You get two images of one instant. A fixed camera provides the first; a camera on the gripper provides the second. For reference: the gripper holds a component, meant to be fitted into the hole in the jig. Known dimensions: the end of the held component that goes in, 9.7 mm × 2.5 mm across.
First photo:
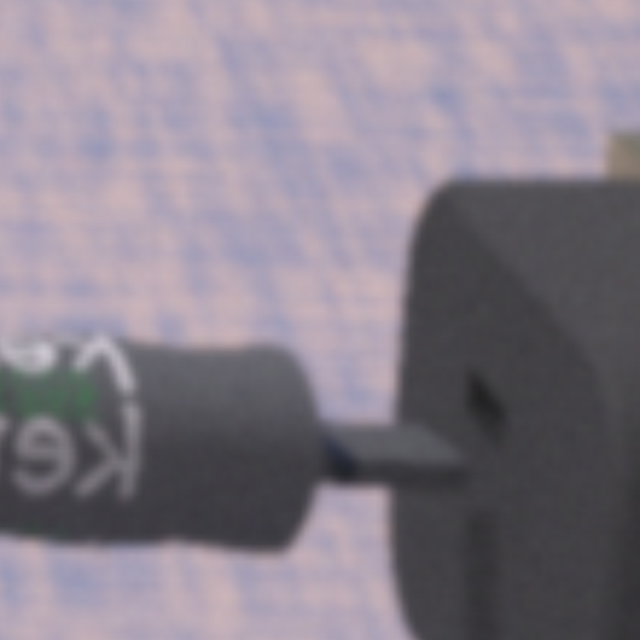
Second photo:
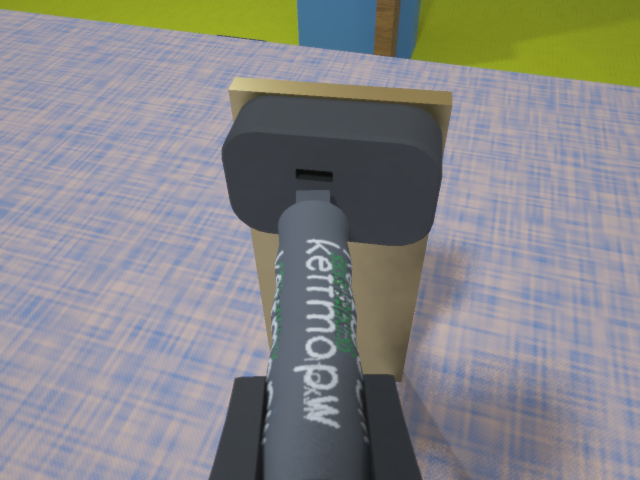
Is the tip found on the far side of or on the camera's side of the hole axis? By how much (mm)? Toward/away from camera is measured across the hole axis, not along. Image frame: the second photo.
far side, 4 mm
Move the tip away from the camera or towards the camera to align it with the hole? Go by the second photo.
towards
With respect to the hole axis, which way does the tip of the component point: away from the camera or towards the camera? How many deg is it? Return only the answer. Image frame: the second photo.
away, 9°
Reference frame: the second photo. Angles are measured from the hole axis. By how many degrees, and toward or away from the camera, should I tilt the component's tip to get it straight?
9 degrees, toward the camera.
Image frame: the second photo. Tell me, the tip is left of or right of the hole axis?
right
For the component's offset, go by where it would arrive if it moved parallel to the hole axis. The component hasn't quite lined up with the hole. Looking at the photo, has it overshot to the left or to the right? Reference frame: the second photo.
It has overshot to the right.
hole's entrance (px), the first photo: (485, 409)
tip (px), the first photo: (444, 459)
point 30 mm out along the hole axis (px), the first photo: (129, 413)
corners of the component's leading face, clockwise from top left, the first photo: (423, 426), (471, 464), (465, 491), (417, 454)
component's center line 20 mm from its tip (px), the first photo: (226, 448)
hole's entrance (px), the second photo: (314, 175)
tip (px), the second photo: (313, 193)
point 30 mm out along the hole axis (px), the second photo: (293, 249)
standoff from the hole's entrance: 3 mm
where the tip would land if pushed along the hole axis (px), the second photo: (314, 186)
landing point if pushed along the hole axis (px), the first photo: (481, 458)
